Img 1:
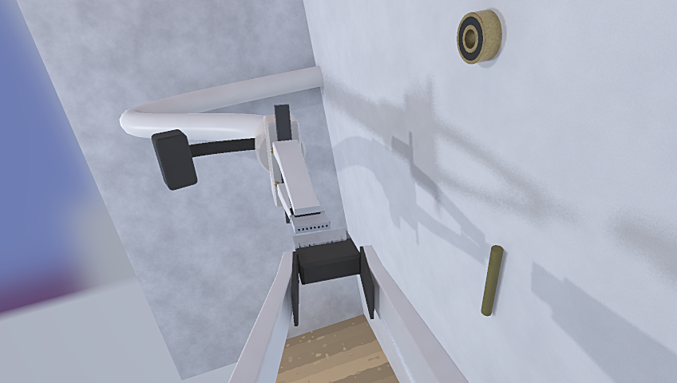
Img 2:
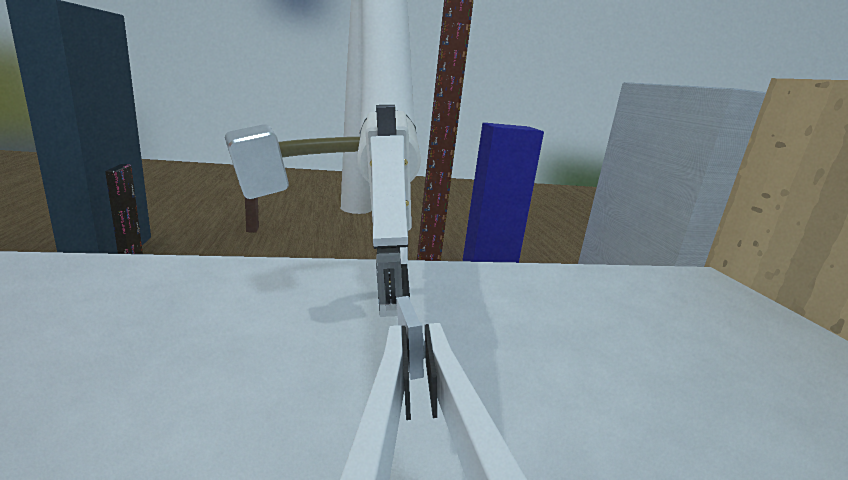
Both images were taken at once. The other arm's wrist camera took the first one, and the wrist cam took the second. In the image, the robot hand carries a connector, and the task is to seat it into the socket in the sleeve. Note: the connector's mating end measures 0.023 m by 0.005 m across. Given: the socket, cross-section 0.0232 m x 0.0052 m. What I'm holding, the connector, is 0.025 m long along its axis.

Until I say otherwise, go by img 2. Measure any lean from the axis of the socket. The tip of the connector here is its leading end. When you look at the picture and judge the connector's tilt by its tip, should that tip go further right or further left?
The tip should go further right.
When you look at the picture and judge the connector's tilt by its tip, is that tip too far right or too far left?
The tip is too far left.
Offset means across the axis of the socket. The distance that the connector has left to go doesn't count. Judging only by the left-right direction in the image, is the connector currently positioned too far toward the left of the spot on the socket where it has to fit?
No
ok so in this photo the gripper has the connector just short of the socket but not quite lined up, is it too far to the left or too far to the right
too far to the right
